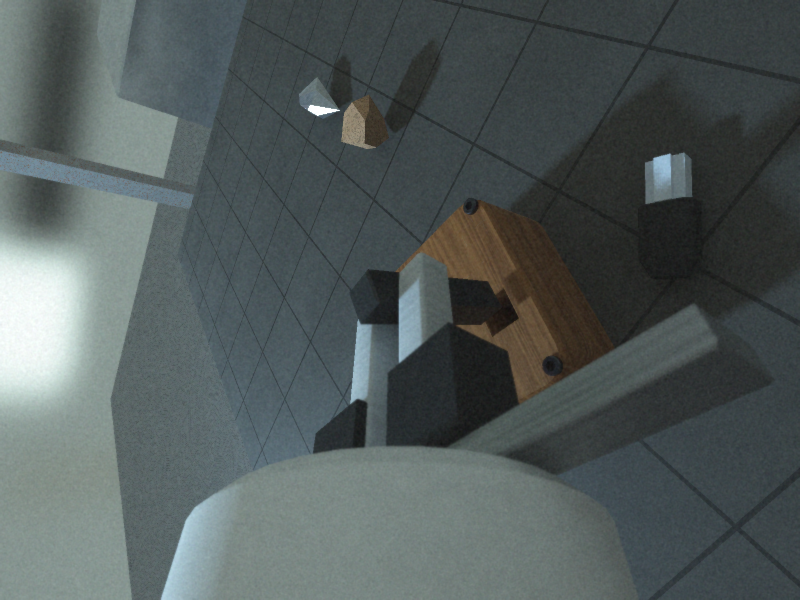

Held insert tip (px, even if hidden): [485, 303]
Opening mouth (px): [498, 312]
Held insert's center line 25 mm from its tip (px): [431, 300]
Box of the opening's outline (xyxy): [479, 288, 518, 336]
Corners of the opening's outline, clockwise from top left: [479, 306], [503, 288], [518, 318], [492, 336]
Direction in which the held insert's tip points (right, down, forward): [0.78, 0.04, 0.63]
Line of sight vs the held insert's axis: 40 degrees
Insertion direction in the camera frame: [0.75, 0.09, 0.66]
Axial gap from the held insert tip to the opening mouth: 6.8 mm
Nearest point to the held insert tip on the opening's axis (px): [485, 310]
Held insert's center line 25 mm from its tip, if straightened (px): [433, 296]
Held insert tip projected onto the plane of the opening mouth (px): [497, 304]
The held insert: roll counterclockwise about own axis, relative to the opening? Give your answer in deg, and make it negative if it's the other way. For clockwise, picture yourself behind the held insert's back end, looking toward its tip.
+2
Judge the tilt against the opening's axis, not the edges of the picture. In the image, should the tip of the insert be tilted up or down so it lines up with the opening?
down
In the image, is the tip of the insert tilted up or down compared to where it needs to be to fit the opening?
up
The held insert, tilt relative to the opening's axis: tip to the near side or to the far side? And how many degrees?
2 degrees to the near side
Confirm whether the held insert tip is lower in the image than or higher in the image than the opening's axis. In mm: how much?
2.5 mm higher
